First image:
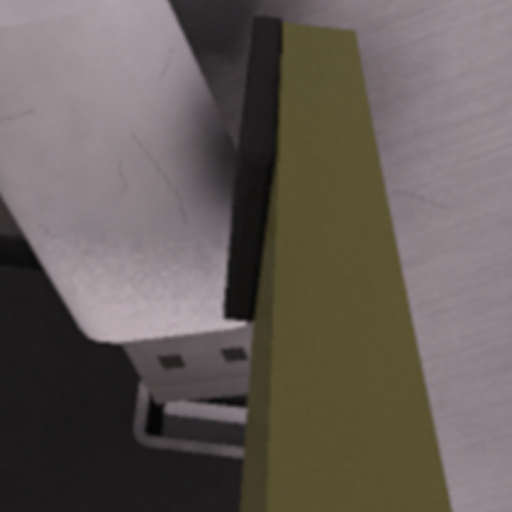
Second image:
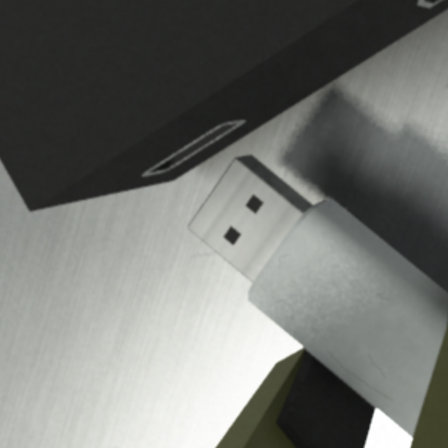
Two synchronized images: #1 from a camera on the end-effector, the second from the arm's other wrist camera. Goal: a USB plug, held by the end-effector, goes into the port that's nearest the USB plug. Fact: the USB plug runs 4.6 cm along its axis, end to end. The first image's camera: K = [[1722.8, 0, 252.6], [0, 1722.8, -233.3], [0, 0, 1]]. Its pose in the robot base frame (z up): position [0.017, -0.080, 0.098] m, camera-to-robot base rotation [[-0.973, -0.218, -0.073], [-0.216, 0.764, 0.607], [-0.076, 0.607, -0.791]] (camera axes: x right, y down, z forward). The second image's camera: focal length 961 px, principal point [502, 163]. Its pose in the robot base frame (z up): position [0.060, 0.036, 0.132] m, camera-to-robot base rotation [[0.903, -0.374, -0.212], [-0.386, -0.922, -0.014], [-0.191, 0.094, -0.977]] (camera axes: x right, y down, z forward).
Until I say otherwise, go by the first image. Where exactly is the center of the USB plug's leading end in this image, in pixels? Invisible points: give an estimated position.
[226, 373]
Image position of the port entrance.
[220, 417]
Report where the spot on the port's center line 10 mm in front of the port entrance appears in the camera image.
[230, 349]
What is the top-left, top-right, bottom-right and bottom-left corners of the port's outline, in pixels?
[150, 381], [296, 399], [292, 453], [143, 435]
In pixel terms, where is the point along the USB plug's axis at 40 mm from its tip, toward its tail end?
[53, 44]
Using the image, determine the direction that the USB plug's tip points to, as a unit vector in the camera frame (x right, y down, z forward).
[0.29, 0.77, 0.57]
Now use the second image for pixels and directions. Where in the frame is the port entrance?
[194, 147]
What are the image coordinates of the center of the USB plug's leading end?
[218, 190]
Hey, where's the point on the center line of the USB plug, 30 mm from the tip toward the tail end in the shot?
[394, 335]
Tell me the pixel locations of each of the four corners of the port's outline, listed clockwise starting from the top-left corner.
[146, 173], [222, 125], [240, 122], [167, 169]
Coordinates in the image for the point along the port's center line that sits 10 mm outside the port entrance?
[231, 213]
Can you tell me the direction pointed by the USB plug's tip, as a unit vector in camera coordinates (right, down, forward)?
[-0.78, -0.62, 0.10]
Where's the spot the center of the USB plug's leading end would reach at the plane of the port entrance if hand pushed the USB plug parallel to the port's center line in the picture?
[194, 147]
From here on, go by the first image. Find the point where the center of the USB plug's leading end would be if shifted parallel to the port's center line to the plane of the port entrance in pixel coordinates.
[220, 417]
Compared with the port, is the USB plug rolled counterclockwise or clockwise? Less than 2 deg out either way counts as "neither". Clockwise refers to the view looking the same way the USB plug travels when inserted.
neither
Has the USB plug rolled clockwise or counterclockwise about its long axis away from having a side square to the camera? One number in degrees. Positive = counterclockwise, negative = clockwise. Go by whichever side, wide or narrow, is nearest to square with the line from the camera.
-29
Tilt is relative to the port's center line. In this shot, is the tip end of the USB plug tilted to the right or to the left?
It's tilted to the right.
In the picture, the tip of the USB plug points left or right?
right
